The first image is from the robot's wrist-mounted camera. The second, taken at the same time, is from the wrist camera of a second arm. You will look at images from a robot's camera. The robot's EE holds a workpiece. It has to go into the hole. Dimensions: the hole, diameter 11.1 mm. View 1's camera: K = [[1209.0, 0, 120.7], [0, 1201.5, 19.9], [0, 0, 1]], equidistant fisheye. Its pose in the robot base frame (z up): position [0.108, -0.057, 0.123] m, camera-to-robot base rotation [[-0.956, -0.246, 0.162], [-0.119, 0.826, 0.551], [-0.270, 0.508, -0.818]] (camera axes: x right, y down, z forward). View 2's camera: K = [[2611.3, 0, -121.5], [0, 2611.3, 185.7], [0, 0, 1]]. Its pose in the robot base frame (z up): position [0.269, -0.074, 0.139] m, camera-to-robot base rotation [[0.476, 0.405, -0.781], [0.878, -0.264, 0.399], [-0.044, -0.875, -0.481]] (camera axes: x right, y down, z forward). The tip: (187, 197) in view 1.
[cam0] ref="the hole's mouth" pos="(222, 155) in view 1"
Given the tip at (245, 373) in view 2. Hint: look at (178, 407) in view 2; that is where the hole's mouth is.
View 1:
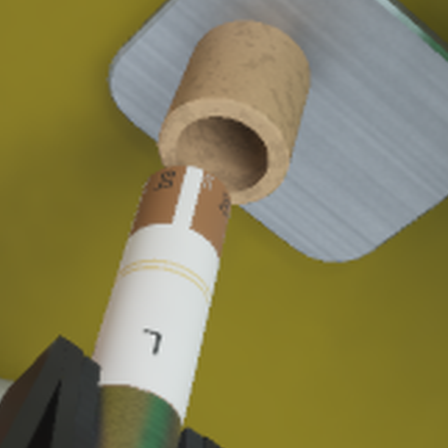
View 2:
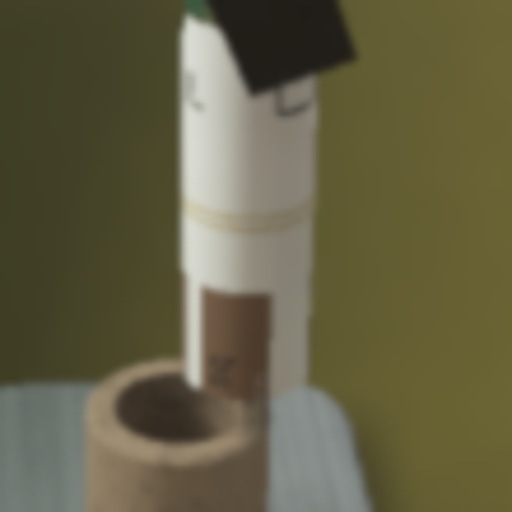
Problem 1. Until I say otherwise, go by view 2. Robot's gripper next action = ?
Tilt the workpiece's back end 4° nearer to the camera, pivoting on its tip. Move the workpiece 5.6 mm to the left and 0.7 mm nearer to the camera. Then slide it straight in.
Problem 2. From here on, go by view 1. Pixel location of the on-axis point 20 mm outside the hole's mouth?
(182, 269)
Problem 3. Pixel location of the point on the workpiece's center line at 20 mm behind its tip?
(154, 322)
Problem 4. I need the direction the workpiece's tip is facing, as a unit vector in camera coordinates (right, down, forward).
[0.21, -0.55, 0.81]
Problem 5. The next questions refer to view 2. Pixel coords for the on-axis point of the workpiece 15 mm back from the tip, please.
(248, 213)
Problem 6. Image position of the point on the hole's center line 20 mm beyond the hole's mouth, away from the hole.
(181, 202)
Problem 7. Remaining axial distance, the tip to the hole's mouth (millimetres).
3.2 mm
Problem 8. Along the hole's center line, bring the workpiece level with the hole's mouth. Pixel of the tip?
(244, 405)
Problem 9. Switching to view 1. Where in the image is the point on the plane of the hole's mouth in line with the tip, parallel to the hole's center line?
(193, 180)
